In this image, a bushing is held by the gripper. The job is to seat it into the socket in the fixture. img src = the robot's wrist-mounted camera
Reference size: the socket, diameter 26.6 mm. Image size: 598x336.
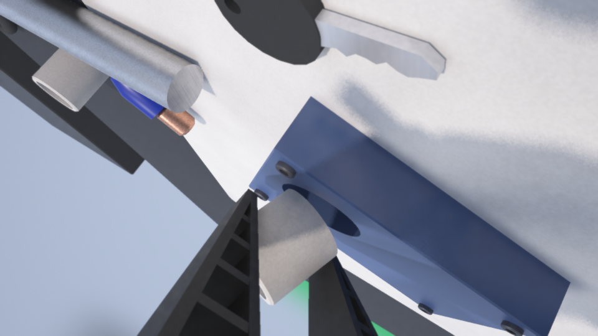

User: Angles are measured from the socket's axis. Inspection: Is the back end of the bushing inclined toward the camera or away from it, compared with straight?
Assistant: The back end is inclined 5° toward the camera.

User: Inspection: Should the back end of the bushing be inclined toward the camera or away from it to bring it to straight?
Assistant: The back end should be inclined 5° away from the camera.

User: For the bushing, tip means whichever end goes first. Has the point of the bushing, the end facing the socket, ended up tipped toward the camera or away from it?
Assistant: Away from it

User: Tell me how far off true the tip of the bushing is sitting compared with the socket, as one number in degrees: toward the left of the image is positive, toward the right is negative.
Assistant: -20°

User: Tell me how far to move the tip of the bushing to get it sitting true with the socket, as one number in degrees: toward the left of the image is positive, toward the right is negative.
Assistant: 20°

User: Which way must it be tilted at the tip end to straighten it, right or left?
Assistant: left
